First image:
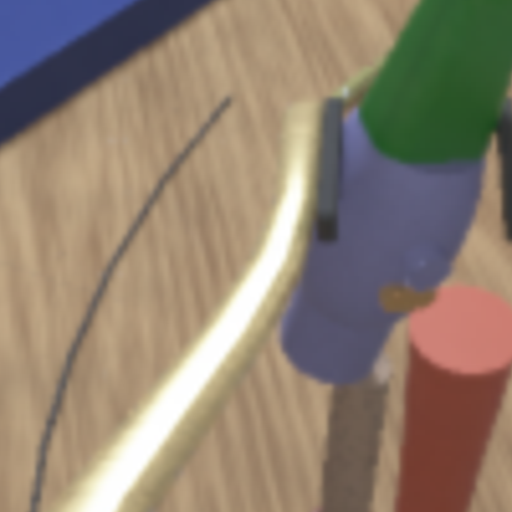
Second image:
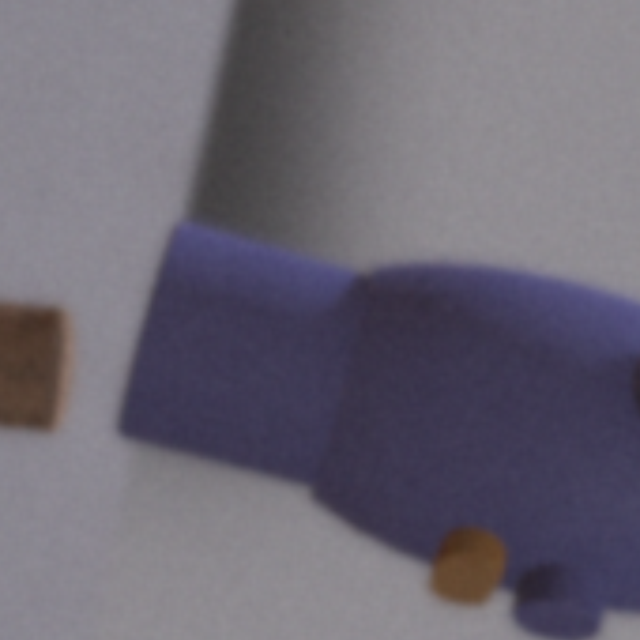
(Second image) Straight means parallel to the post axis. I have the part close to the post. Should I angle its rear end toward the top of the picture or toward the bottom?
Top
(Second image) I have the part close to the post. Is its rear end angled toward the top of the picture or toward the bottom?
Bottom
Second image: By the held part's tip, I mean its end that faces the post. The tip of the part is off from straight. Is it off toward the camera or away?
toward
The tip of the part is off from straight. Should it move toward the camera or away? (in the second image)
away
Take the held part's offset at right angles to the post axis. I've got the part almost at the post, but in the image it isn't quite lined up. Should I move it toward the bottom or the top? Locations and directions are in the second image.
bottom
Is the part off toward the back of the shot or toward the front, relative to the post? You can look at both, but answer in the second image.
Toward the front
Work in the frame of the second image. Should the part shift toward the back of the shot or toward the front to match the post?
Toward the back
